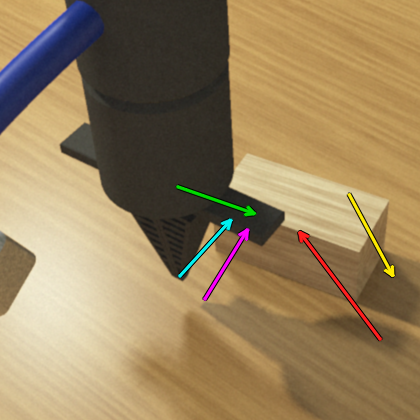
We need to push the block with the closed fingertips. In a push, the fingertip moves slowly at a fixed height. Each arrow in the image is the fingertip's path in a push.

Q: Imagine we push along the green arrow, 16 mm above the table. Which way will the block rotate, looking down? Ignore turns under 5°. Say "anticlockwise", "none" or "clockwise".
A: none
